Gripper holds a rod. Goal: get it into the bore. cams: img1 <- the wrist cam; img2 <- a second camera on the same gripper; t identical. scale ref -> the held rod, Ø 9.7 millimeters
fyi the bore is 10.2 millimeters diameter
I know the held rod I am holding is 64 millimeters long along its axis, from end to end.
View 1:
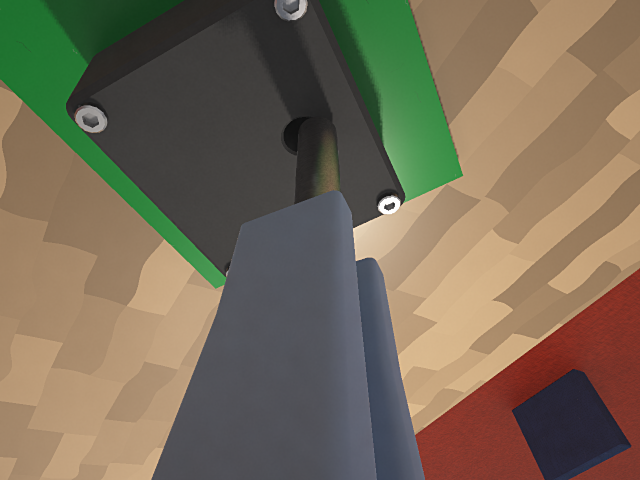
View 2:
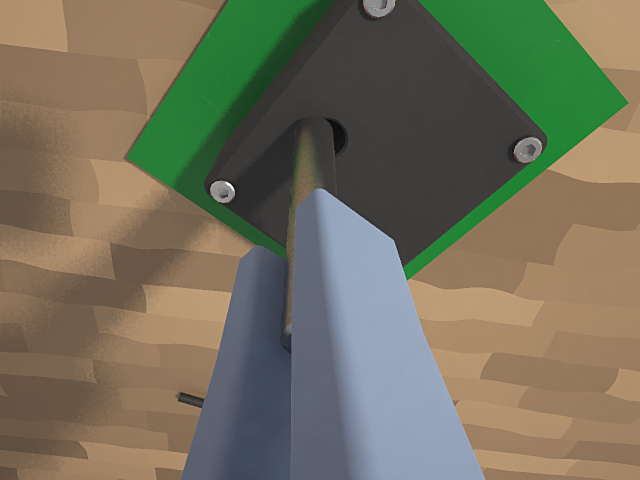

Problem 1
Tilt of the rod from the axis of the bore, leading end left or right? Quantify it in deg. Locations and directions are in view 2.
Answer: left, 3°
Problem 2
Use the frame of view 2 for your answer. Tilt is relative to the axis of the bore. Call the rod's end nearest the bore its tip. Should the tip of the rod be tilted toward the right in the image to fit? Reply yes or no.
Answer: yes
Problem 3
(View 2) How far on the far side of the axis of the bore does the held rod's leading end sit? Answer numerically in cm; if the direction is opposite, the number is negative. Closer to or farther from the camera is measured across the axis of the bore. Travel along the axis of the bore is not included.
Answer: -0.22
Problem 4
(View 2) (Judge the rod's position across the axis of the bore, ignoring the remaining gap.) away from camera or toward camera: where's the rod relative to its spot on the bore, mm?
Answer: toward camera, 2.2 mm
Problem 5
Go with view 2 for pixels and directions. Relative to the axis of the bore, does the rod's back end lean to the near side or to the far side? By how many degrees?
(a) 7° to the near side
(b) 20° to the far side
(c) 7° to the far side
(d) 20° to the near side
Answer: c
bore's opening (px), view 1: (303, 136)
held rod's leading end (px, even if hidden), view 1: (317, 133)
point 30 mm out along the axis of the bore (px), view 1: (319, 208)
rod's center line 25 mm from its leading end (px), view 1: (318, 190)
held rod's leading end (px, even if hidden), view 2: (313, 132)
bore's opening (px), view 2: (325, 139)
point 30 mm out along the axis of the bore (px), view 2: (322, 194)
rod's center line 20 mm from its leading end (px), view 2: (313, 176)
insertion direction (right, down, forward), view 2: [0.04, -0.56, 0.83]
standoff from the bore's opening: 0.17 cm
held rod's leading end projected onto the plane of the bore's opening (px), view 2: (314, 130)
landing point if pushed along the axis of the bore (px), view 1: (316, 129)
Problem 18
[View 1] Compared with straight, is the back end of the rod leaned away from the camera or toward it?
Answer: Toward the camera
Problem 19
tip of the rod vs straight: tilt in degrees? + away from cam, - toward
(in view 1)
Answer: +2°
